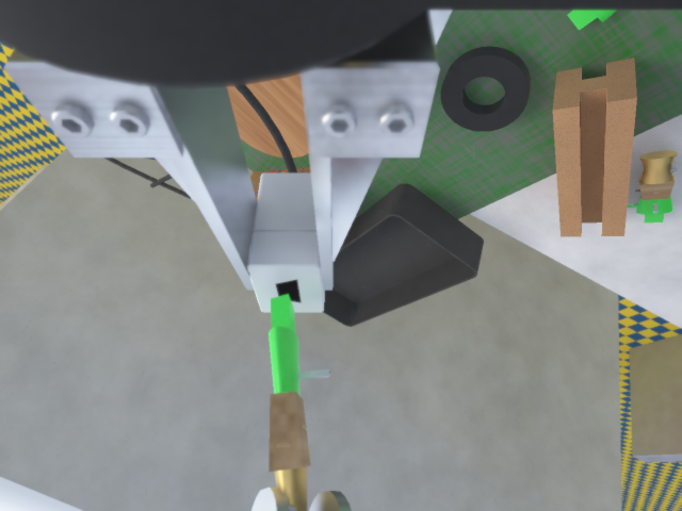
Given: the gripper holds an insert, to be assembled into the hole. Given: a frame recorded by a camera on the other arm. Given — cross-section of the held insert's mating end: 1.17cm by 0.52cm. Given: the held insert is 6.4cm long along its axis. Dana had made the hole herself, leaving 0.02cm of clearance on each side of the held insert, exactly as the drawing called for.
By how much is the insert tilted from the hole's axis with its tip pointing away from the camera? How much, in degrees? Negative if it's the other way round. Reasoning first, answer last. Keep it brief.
If it were straight, the insert would be seen about 61° from end-on
It's seen about 70° from end-on
Its tail end leans 70 - 61 = 9° away from the camera, so its tip points toward the camera
So: -9

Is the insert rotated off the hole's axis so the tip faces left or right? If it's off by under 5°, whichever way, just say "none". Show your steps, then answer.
Tip at [282, 301]
30 mm back along its center line: [288, 416]
If it were straight, that would be at [271, 413]
The difference has a component of 17.1 px right
At about 4.17 px/mm, that's 17.1 / 4.17 = 4.1 mm
Its tail end leans asin(4.1 / 30) = 8° that way, so its tip points left
So: Left

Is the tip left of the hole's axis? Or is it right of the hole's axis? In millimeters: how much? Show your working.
Tip at [282, 301], hole at [288, 291]
Gap along the axis ≈ 3.3 mm
Pushed straight in, it lands at [283, 291]
Its miss has a component of 5.3 px left
Scale that way ≈ 3.57 px/mm
Offset = 5.3 / 3.57 = 1.5 mm
So: 1.5 mm left

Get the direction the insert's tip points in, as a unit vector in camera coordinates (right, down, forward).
[-0.11, -0.90, 0.43]

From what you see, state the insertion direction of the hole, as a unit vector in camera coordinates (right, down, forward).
[0.00, -0.82, 0.58]

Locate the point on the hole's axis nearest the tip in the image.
[287, 302]
